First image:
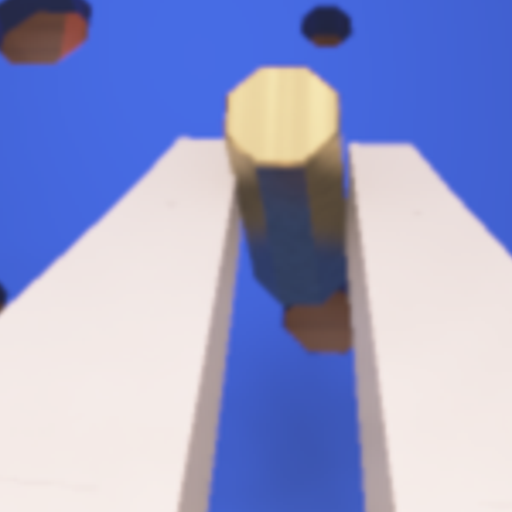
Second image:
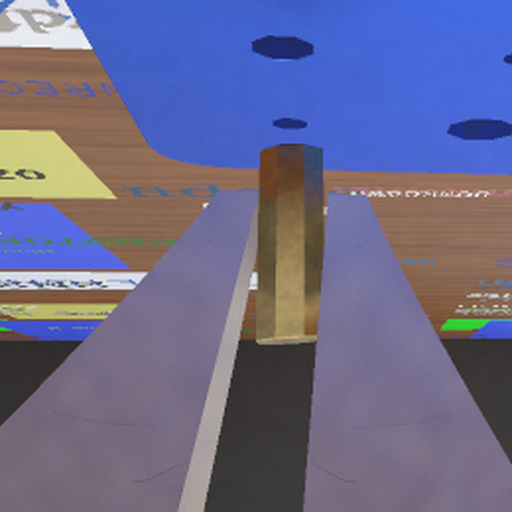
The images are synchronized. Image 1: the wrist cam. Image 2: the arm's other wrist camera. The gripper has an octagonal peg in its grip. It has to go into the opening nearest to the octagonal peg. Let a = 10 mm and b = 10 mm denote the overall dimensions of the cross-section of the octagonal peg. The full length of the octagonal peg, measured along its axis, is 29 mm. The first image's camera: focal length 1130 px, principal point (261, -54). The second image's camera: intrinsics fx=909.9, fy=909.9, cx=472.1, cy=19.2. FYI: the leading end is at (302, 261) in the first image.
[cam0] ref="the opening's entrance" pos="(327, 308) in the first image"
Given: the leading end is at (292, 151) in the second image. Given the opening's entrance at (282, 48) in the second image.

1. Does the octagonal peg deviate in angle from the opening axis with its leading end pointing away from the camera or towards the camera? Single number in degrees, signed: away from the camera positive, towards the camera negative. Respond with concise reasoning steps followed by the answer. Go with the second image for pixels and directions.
If it were straight, the octagonal peg would be seen about 74° from end-on
It's seen about 75° from end-on
Its rear end leans 75 - 74 = 1° away from the camera, so its leading end points towards the camera
Final answer: -1
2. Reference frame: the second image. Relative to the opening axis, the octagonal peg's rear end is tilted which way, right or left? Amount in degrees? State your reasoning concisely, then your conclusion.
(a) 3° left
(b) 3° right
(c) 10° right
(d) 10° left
Leading end at (292, 151)
20 mm back along its center line: (291, 278)
If it were straight, that would be at (283, 278)
The difference has a component of 7.8 px right
At about 6.64 px/mm, that's 7.8 / 6.64 = 1.2 mm
Its rear end leans asin(1.2 / 20) = 3° that way, so its leading end points left
Final answer: b
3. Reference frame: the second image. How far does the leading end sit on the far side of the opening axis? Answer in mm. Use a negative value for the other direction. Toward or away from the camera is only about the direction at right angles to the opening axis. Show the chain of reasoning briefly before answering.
The second image: leading end at (292, 151), opening at (282, 48)
The first image: leading end at (302, 261), opening at (327, 308)
Let g be the gap along the axis, d the offset away from the second image's camera, and s the offset to the right in the second image
s ≈ 2.8 mm
In the second image it looks 16.5 mm out along the axis: 0.92 g + 0.38 d = 16.5
In the first image it looks 4.6 mm out along the axis: 0.37 g + 0.93 d + 0.02 s = 4.6
Solving: g = 19.0 mm, d = -2.7 mm
Final answer: -2.7
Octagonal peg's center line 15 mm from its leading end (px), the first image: (292, 192)
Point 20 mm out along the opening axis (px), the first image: (329, 235)
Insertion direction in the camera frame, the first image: [0.03, 0.64, 0.77]
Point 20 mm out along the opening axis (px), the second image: (274, 161)
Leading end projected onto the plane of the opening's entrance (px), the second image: (299, 43)
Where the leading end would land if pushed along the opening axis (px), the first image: (302, 329)
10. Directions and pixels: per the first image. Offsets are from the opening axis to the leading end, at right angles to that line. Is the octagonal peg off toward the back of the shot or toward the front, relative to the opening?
Toward the front
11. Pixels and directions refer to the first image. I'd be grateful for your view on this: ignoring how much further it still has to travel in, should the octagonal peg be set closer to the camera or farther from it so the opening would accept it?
farther
